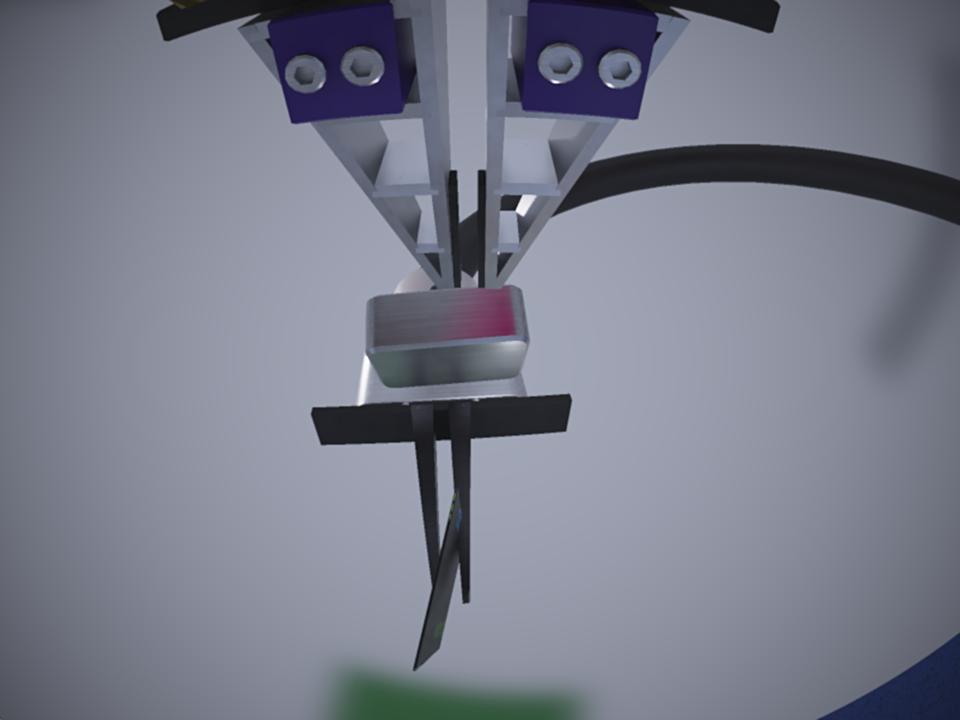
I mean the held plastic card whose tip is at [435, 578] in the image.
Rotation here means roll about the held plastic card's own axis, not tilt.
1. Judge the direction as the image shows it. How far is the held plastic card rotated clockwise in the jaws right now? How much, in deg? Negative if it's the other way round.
16
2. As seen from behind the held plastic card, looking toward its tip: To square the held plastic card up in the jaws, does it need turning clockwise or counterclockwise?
clockwise
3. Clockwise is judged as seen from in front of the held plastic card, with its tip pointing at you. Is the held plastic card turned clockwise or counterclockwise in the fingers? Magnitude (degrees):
clockwise, 16°
